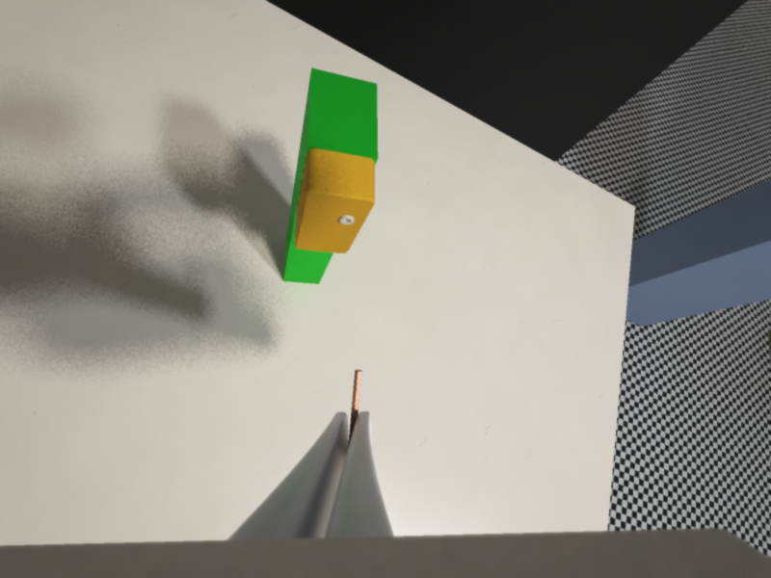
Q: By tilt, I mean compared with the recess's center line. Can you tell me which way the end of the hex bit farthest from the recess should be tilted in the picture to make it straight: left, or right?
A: Right

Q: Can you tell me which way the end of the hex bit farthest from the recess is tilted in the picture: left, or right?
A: Left

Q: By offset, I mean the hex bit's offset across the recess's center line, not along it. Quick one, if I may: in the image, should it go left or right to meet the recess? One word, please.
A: left

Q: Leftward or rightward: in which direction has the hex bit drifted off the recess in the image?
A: Rightward

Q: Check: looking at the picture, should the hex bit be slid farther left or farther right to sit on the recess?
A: Farther left

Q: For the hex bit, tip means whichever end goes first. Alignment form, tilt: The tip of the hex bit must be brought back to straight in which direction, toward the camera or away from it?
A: The tip must be brought back 21° away from the camera.
